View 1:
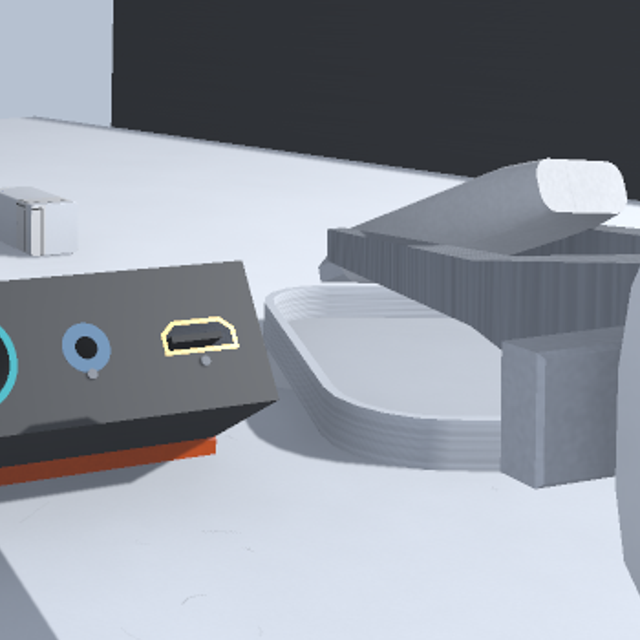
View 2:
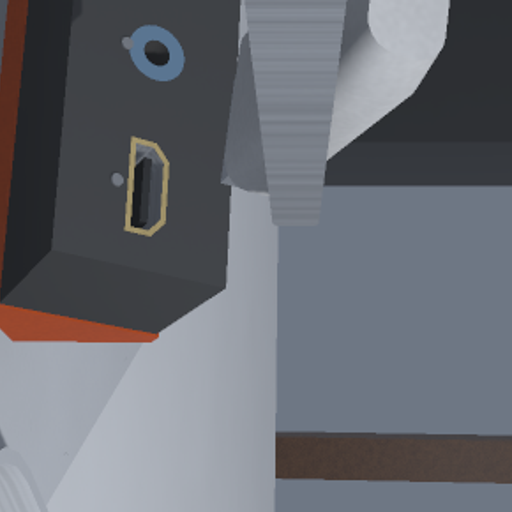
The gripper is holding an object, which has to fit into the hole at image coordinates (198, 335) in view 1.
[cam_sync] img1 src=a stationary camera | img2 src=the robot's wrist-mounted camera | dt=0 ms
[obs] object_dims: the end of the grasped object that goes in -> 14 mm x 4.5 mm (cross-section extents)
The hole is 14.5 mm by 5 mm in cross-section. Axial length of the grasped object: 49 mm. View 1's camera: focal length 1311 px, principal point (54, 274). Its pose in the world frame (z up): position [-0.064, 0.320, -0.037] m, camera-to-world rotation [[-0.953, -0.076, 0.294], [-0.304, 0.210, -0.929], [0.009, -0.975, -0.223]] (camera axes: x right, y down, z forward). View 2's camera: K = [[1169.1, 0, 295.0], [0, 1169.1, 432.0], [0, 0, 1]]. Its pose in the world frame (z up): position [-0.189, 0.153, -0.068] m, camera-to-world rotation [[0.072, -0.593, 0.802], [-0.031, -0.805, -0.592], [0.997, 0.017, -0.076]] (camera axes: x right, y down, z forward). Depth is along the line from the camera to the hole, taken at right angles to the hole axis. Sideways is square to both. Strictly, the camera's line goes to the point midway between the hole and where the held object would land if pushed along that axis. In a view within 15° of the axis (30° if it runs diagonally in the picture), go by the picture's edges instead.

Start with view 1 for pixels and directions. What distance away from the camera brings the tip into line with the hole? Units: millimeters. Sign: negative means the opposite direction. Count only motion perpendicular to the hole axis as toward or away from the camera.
-7.2
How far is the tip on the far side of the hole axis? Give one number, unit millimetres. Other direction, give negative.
7.2
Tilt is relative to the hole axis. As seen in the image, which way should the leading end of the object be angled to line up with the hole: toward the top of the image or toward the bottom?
bottom
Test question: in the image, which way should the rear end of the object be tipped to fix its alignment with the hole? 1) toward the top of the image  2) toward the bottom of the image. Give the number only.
1
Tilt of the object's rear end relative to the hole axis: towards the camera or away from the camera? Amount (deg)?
3.2 deg away
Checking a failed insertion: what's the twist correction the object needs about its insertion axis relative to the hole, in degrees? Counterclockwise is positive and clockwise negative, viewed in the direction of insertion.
2.0°
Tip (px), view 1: (349, 269)
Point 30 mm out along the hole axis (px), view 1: (270, 281)
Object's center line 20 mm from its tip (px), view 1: (432, 240)
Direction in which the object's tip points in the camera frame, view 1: [-0.47, 0.23, 0.85]
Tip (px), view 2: (243, 135)
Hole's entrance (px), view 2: (147, 188)
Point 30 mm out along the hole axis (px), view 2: (228, 110)
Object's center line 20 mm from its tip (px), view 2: (298, 80)
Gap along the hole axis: 40.5 mm
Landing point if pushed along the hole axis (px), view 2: (129, 237)
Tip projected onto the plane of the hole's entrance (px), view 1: (242, 343)
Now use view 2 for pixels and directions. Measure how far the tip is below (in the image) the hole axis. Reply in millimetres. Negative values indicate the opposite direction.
3.7
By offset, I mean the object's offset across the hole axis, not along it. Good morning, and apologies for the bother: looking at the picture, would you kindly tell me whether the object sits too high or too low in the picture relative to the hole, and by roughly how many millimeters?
Too low, by 3.7 mm
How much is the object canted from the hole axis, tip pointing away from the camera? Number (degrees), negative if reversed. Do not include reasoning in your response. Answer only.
10.6
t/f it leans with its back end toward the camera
true
